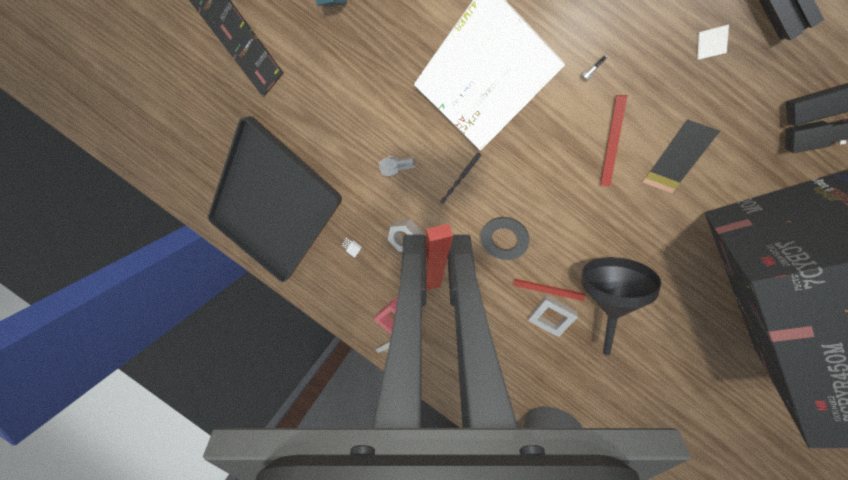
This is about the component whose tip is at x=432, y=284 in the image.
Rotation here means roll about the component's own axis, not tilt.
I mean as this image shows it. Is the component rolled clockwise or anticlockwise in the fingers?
Anticlockwise
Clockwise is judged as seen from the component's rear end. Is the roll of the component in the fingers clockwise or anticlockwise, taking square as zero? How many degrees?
Anticlockwise, 14°
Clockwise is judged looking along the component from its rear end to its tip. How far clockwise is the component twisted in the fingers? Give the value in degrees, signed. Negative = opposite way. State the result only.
-14
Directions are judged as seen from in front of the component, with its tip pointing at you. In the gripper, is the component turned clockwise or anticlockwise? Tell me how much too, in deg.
Clockwise, 14°
